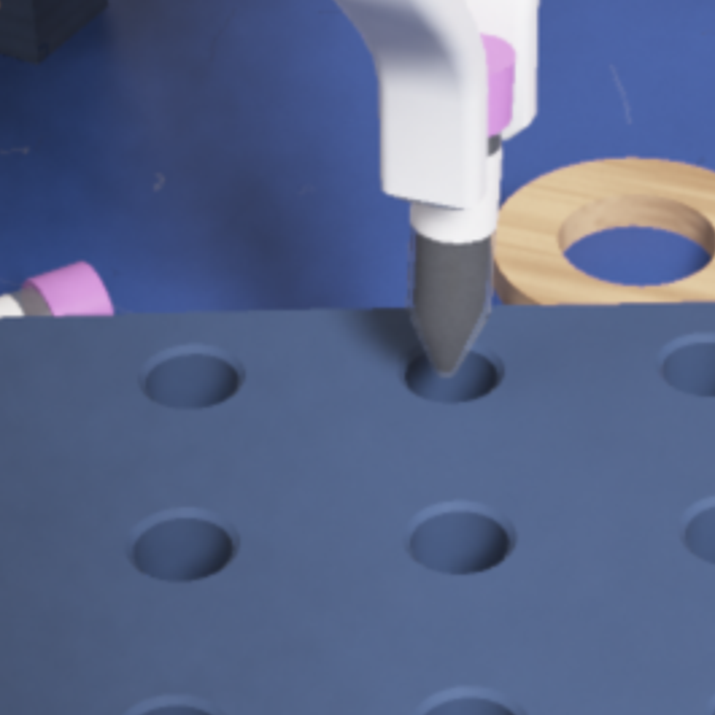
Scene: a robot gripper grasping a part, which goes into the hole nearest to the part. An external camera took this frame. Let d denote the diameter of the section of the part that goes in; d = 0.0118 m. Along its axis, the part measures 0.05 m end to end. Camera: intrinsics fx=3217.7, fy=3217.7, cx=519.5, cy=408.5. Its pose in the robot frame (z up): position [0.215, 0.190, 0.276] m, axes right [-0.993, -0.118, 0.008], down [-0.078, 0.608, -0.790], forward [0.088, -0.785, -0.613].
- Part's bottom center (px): [444, 372]
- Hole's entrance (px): [451, 370]
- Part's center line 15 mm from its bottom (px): [450, 280]
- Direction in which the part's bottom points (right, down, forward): [-0.06, 0.84, 0.54]
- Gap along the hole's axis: 5 mm
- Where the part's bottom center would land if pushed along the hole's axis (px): [445, 398]
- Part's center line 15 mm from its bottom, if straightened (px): [444, 285]

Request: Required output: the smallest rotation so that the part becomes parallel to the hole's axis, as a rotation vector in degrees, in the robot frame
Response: [-5, 2, 0]

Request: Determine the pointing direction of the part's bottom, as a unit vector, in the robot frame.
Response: [0.04, 0.09, -0.99]

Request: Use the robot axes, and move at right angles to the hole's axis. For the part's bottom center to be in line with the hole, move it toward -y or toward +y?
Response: -y

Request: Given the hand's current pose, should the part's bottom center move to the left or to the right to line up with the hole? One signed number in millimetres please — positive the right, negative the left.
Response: 1

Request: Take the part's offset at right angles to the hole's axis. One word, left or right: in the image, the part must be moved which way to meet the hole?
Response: right

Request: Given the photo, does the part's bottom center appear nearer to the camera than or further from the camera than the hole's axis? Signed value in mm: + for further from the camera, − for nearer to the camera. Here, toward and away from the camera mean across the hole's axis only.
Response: -7

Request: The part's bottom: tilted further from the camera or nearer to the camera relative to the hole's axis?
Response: Nearer

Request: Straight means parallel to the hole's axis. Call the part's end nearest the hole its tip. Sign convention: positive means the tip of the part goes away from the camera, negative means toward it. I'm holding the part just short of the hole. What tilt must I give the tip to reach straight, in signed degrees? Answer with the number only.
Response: 5
